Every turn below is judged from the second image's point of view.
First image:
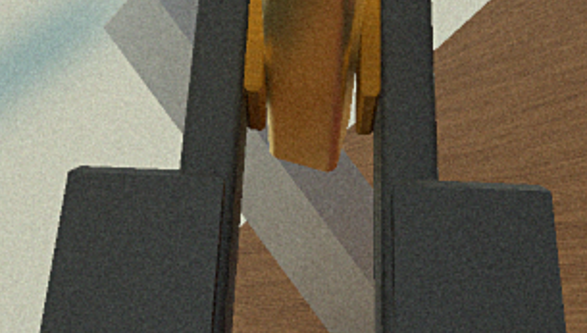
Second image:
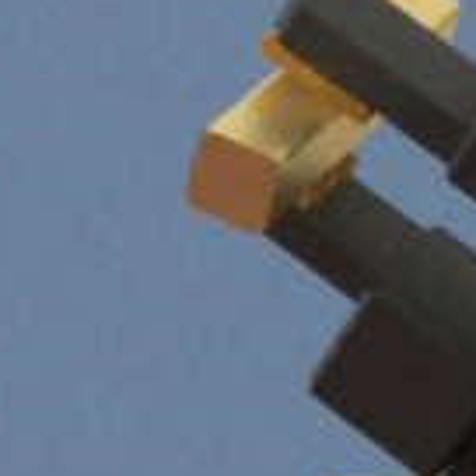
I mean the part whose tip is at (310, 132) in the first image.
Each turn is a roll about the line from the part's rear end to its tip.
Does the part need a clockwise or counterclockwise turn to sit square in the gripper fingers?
clockwise
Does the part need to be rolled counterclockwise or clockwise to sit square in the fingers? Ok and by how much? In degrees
clockwise, 14 degrees
